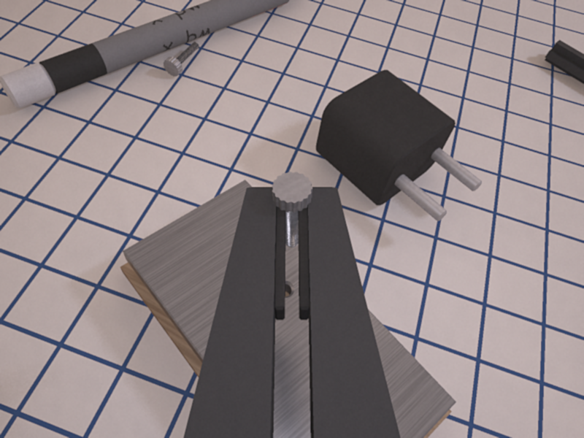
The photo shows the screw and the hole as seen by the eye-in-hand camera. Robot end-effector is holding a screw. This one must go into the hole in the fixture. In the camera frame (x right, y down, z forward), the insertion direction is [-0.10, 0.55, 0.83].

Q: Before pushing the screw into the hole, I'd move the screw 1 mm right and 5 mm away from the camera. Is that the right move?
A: Not yet. Swing the screw's top 6° right, pivoting on its tip. Then make that move, and slide it straight in.
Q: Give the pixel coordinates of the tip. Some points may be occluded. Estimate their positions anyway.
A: (291, 241)
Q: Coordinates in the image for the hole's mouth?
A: (284, 289)
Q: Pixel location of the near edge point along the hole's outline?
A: (283, 295)
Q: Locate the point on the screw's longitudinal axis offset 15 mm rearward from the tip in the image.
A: (292, 196)
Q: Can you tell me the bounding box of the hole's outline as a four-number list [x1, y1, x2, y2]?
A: [277, 282, 291, 295]
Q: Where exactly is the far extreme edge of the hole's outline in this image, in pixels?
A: (286, 282)
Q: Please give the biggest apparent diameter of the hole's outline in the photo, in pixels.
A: 14 px
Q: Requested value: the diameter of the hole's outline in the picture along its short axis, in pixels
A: 13 px
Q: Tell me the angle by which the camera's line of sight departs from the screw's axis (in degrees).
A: 33°
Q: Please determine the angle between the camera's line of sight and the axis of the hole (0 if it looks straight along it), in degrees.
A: 25°
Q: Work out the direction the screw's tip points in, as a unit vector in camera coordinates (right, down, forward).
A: [0.00, 0.59, 0.81]
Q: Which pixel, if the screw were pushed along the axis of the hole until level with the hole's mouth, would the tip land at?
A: (279, 304)
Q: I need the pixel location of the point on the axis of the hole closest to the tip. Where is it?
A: (298, 223)
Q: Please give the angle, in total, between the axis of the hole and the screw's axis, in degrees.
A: 6°
